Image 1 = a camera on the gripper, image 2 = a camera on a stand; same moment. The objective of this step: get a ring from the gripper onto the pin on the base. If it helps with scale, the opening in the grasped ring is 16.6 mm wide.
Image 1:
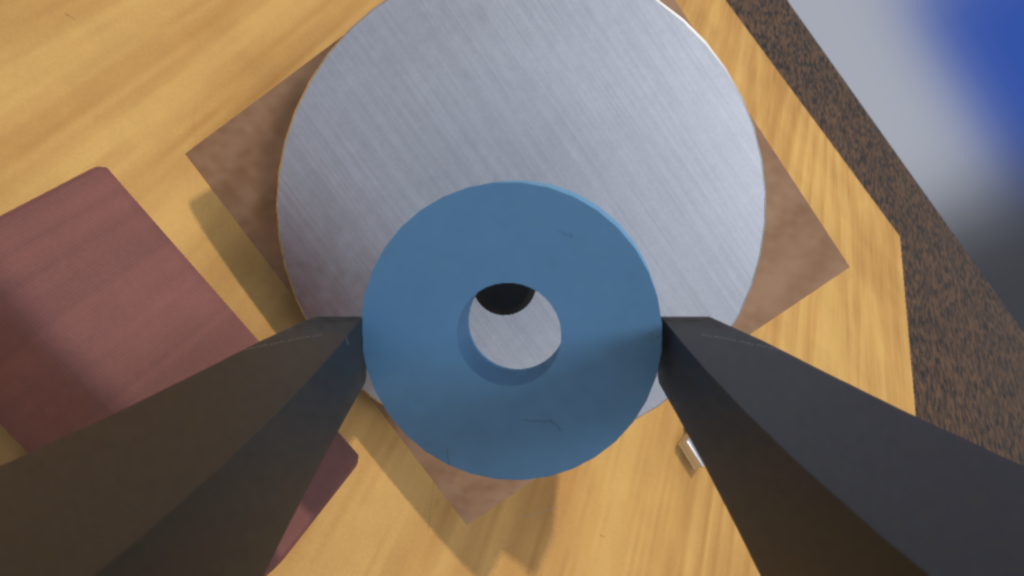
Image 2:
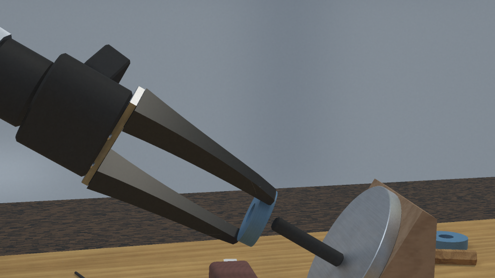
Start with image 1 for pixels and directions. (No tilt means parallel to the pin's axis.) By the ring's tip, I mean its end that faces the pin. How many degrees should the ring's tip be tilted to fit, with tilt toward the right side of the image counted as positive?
-7°

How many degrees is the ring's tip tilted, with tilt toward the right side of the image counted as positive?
7°

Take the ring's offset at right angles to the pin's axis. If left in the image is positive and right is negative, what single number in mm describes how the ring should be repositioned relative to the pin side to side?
+2 mm

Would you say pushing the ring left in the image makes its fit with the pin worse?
No

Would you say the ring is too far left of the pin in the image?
No

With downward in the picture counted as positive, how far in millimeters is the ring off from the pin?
+5 mm

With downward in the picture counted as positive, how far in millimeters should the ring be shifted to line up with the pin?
-5 mm
